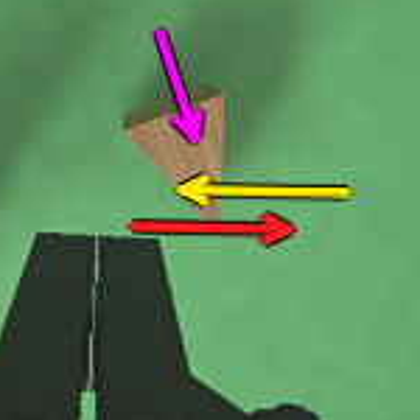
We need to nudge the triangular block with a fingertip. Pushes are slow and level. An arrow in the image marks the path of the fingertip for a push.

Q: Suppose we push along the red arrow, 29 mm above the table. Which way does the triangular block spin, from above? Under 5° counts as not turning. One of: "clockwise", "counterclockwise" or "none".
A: counterclockwise
